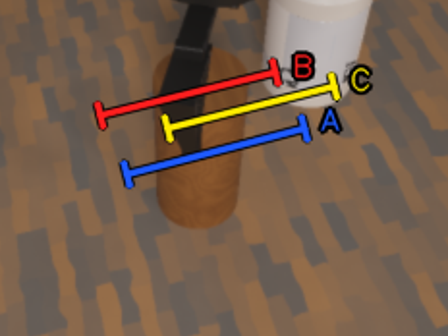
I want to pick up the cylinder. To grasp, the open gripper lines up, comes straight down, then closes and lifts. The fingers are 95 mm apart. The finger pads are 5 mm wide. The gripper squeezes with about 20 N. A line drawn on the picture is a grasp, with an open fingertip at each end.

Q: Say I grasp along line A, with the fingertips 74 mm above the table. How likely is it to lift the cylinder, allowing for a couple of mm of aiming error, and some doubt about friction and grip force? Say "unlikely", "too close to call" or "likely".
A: unlikely
